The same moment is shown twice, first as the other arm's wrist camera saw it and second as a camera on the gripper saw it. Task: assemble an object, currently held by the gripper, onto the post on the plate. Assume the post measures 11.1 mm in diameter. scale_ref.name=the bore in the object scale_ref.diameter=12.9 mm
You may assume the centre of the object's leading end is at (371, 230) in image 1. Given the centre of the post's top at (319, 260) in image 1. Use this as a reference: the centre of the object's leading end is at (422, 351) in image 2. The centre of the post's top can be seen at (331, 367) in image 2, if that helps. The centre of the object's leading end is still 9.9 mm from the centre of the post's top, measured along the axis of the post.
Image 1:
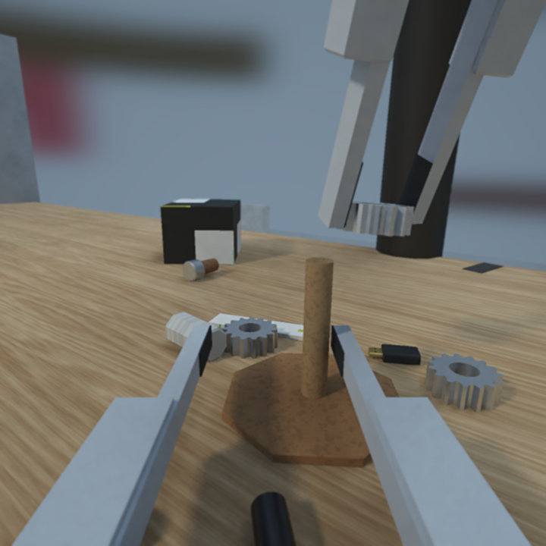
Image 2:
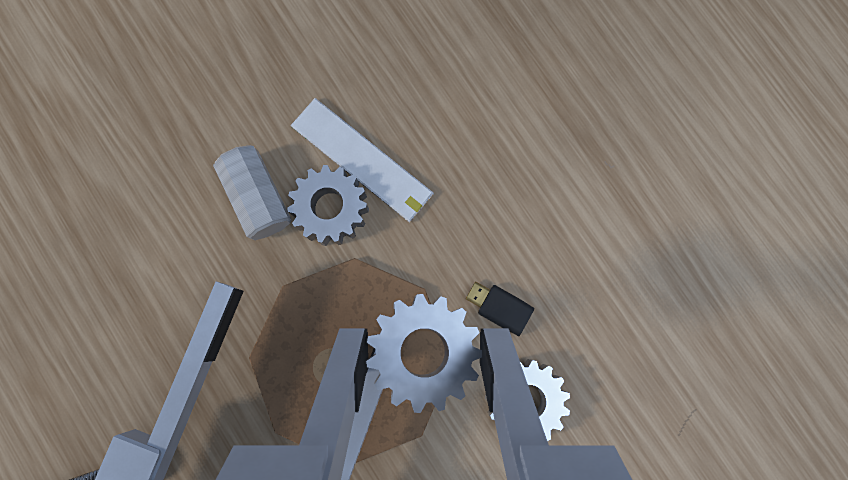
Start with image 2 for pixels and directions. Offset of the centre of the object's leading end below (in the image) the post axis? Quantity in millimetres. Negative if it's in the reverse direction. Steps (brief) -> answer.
Leading end at (422, 351), post at (331, 367)
Gap along the axis ≈ 9.9 mm
Pushed straight on, it lands at (422, 349)
Its miss has a component of 17.3 px toward the top of the picture
Scale that way ≈ 3.41 px/mm
Offset = 17.3 / 3.41 = 5.1 mm
=> -5.1
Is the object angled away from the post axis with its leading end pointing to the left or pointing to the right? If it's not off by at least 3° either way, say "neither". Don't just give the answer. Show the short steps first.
Leading end at (422, 351)
10 mm back along its center line: (424, 352)
If it were straight, that would be at (421, 353)
The difference has a component of 2.5 px to the right
At about 3.74 px/mm, that's 2.5 / 3.74 = 0.7 mm
Its back end leans asin(0.7 / 10) = 4° that way, so its leading end points to the left
=> Left
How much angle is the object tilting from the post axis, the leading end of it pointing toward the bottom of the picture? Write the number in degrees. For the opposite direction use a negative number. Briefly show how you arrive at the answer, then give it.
Leading end at (422, 351)
10 mm back along its center line: (424, 352)
If it were straight, that would be at (421, 353)
The difference has a component of 0.5 px toward the top of the picture
At about 3.8 px/mm, that's 0.5 / 3.8 = 0.1 mm
Its back end leans asin(0.1 / 10) = 1° that way, so its leading end points toward the bottom of the picture
=> 1
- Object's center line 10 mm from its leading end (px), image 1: (374, 207)
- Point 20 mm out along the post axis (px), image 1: (321, 210)
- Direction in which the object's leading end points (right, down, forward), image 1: [-0.07, 0.97, 0.23]
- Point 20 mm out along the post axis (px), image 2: (320, 372)
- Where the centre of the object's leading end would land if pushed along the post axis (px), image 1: (370, 253)
